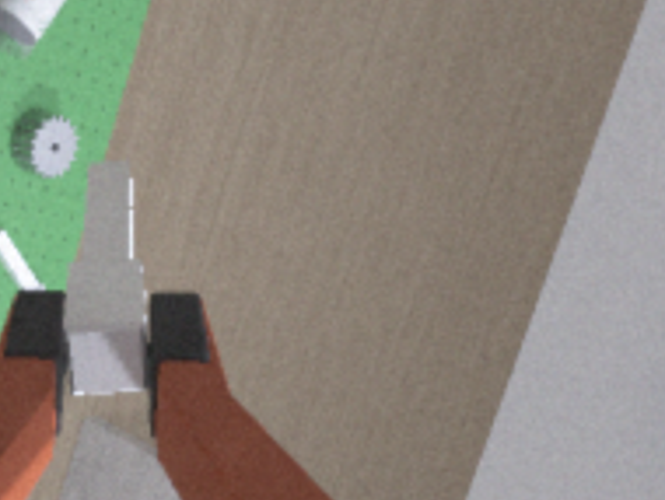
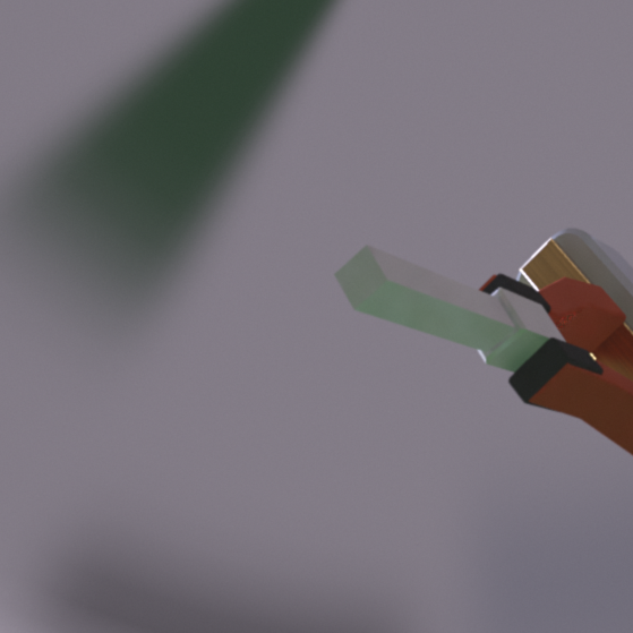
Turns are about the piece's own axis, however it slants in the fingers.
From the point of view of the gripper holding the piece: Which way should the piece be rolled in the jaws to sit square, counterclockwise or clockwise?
Clockwise
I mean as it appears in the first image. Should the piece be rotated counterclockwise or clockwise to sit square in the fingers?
Clockwise
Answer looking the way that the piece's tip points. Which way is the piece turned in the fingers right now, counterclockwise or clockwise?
Counterclockwise
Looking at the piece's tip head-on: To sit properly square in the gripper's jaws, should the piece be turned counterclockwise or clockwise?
Counterclockwise
